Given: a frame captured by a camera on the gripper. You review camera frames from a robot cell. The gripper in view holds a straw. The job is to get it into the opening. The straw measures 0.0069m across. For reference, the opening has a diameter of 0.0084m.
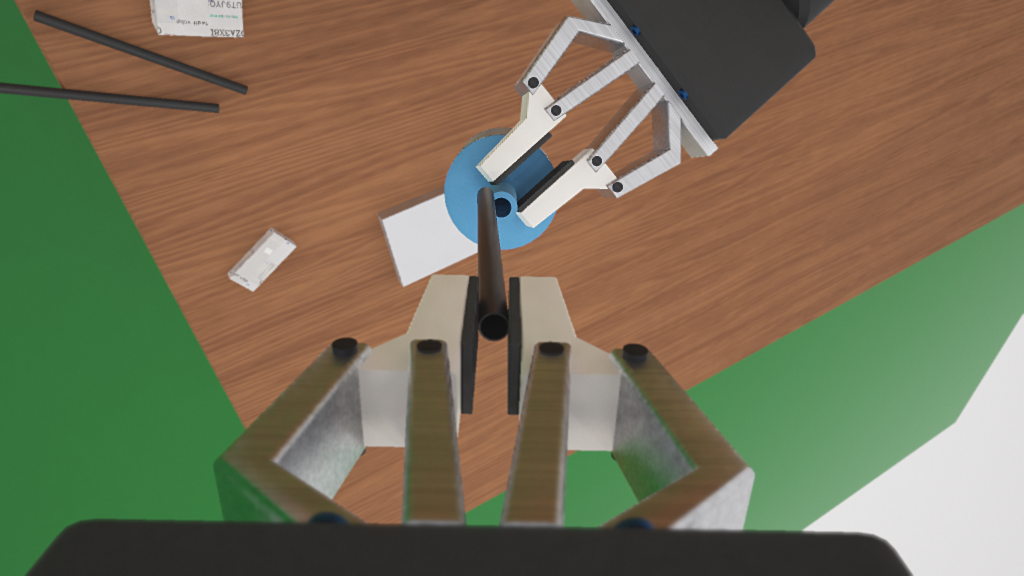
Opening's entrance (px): (501, 207)
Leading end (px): (485, 195)
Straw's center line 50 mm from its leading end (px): (487, 227)
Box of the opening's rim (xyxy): [491, 197, 511, 217]
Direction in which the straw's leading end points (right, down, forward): [-0.05, -0.34, 0.94]
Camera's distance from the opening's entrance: 27.5 cm

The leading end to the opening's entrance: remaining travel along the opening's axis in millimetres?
Hard to tell from nearly end-on: roughly 0 to 10 mm. A look from the side would settle it.
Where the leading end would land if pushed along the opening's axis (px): (485, 194)
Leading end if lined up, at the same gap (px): (501, 208)

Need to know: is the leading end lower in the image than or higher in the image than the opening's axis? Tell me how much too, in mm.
Higher, 5.4 mm

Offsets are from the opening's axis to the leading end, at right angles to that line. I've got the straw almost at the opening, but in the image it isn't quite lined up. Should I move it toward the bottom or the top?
bottom

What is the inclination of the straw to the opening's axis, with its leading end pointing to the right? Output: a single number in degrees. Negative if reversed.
-2.4

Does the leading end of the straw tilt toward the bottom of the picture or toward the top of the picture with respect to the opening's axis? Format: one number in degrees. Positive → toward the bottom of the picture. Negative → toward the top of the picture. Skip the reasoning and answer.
-3.5

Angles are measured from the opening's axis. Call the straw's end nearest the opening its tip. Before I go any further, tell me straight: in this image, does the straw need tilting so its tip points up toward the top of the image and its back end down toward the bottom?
No
